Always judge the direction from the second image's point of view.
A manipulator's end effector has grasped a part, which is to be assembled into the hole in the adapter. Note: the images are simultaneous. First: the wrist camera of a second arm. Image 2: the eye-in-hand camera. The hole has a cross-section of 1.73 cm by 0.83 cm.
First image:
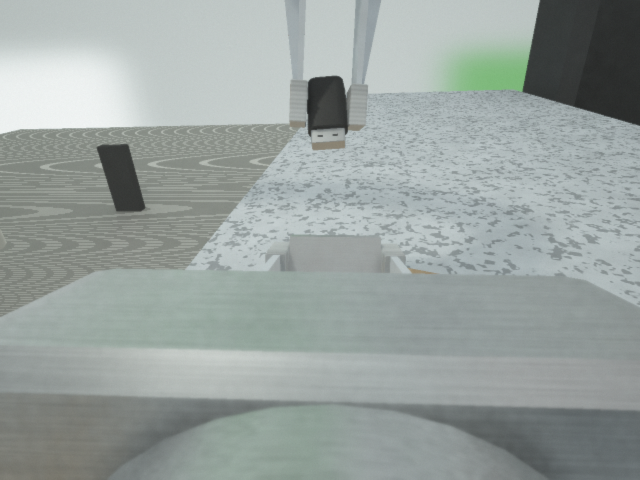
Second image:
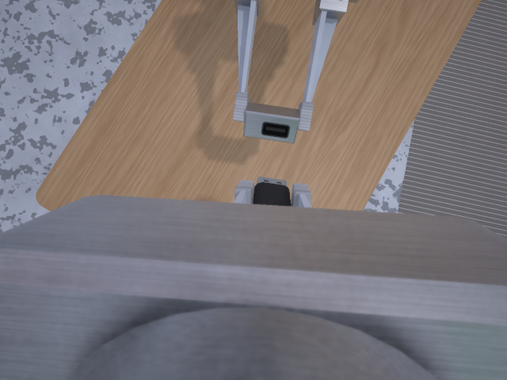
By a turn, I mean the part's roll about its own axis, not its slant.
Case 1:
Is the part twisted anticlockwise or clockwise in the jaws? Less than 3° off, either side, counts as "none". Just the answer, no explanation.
clockwise
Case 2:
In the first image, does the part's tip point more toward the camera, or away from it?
toward
